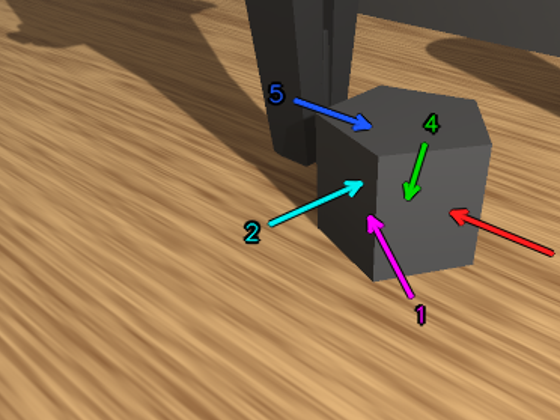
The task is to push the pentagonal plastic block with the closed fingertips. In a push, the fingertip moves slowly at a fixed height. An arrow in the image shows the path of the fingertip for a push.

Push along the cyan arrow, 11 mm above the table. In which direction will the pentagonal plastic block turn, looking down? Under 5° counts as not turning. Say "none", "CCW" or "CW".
CW
